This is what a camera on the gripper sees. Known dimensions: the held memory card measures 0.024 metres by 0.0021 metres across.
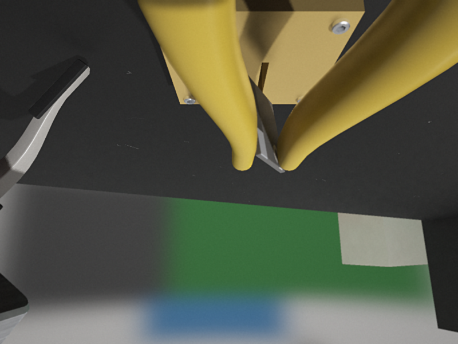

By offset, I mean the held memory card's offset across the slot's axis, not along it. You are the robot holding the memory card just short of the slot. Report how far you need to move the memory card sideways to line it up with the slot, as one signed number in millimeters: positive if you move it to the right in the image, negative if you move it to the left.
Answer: +2 mm

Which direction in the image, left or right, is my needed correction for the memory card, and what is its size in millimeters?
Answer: Right, 2 mm

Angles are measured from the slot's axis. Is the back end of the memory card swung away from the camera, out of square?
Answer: No

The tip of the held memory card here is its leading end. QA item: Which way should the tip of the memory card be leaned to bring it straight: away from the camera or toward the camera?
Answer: The tip should be leaned 5° toward the camera.

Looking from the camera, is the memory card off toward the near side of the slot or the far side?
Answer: Near side

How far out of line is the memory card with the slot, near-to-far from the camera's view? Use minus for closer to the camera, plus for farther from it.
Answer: -7 mm

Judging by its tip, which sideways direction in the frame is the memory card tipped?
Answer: Left

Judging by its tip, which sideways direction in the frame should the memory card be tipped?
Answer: Right

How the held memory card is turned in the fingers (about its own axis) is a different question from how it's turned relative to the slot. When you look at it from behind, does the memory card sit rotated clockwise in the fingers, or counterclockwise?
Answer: counterclockwise

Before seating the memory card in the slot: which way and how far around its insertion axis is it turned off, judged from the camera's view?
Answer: counterclockwise 29°

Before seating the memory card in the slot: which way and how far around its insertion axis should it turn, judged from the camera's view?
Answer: clockwise 29°
